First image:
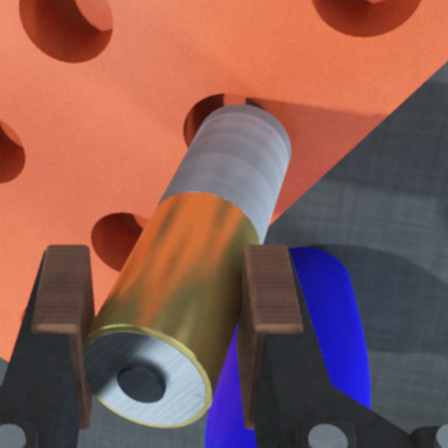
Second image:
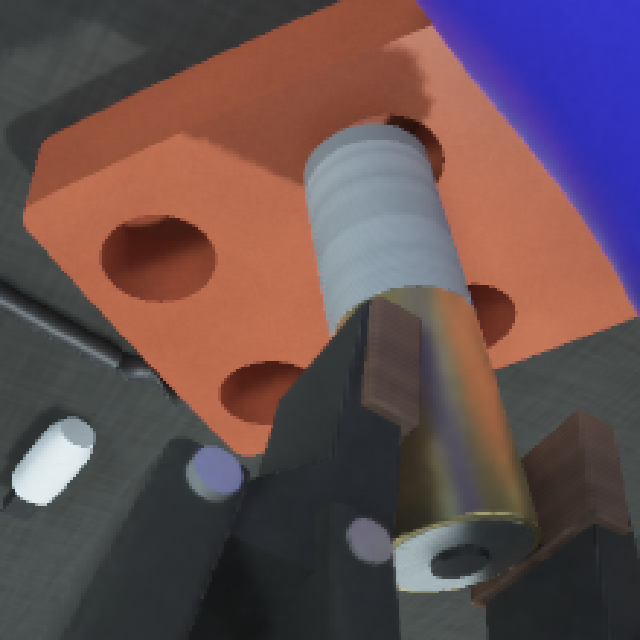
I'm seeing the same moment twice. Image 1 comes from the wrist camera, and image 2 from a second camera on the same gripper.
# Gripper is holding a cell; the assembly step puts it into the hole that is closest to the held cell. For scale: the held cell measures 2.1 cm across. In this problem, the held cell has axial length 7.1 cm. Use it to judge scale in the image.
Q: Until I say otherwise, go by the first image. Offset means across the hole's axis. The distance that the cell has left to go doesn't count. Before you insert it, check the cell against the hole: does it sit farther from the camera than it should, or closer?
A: Closer
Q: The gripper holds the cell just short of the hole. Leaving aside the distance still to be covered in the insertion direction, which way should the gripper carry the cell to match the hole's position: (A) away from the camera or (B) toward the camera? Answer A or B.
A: A
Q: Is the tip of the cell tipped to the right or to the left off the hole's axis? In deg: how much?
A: 4° right
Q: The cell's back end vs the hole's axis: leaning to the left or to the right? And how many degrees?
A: 4° left
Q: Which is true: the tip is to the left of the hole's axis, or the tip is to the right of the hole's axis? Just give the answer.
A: right
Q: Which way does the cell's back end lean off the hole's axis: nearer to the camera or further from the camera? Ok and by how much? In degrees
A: 1° nearer
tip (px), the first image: (243, 146)
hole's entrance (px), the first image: (229, 135)
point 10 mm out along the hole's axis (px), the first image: (221, 159)
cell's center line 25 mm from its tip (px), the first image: (216, 208)
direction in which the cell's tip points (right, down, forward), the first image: [0.29, -0.54, 0.79]
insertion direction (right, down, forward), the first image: [0.23, -0.57, 0.79]
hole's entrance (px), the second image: (382, 167)
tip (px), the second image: (366, 171)
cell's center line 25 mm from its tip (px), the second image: (392, 282)
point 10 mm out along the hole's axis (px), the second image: (390, 204)
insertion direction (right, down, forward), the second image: [-0.18, -0.70, 0.69]
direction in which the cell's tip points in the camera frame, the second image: [-0.21, -0.74, 0.64]
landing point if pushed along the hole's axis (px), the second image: (363, 158)
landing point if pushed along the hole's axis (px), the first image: (246, 137)
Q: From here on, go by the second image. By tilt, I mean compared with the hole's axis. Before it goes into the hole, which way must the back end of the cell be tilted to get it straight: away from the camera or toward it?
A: The back end must be tilted 4° toward the camera.
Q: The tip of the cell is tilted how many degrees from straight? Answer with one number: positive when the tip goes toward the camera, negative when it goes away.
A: +4°
